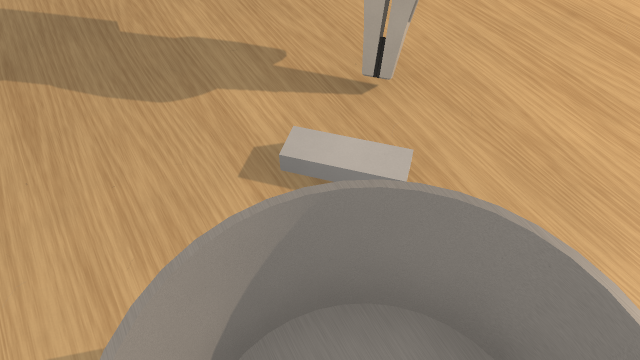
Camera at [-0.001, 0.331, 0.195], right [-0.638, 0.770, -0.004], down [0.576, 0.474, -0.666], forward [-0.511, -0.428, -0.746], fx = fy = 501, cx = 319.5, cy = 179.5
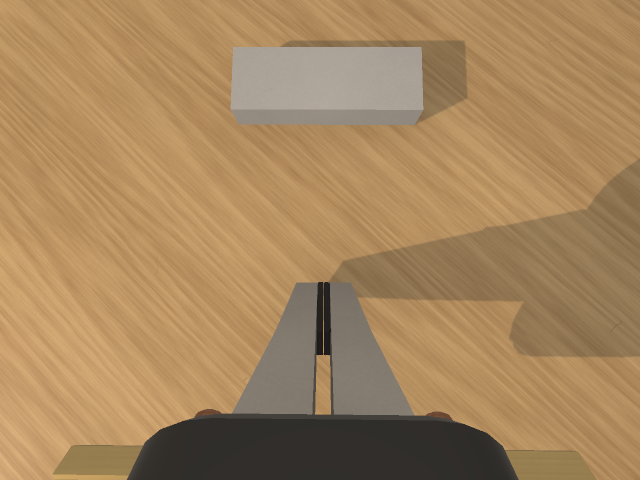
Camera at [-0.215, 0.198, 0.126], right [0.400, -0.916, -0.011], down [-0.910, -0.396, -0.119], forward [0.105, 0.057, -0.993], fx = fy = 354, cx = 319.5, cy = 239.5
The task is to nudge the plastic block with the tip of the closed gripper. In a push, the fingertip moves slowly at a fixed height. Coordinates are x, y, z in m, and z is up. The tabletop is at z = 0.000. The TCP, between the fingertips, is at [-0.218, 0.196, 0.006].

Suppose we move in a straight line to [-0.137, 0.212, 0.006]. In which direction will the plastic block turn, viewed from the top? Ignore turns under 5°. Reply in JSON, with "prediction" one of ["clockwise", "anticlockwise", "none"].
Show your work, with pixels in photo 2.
The push goes from [323, 293] to [374, 69].
In photo 2, it goes mostly up.
The center of mass is at [326, 87].
The push's line passes right of the center of mass.
Pushing up, right of the center of mass, turns it counterclockwise.
Answer: {"prediction": "anticlockwise"}
